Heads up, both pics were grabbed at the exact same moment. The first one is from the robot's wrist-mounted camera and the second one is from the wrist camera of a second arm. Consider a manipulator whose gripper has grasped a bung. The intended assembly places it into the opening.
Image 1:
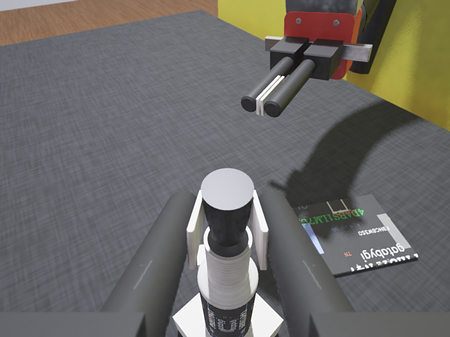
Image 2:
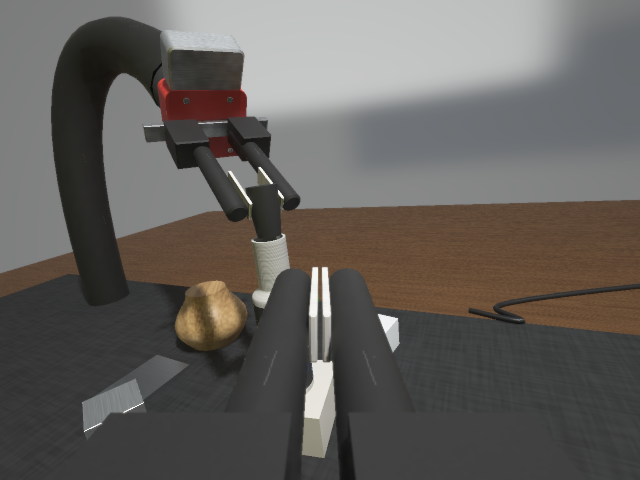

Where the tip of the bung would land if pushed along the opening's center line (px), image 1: [227, 233]
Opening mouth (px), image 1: [228, 237]
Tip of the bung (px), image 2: [269, 235]
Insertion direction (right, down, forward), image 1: [0.00, 0.71, 0.70]
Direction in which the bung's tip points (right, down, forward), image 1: [0.00, 0.68, 0.73]
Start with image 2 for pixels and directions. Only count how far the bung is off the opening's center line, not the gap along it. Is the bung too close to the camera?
Yes.
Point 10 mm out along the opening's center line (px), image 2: [266, 223]
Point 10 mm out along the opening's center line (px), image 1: [228, 225]
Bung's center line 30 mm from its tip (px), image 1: [227, 191]
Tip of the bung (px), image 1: [227, 231]
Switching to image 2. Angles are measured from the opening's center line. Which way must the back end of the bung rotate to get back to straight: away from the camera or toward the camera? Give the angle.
Toward the camera, 3°
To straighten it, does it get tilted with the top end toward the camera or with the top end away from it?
Top toward
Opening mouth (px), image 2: [268, 237]
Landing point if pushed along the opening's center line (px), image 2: [270, 238]
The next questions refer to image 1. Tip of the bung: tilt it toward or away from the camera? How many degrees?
Toward, 3°
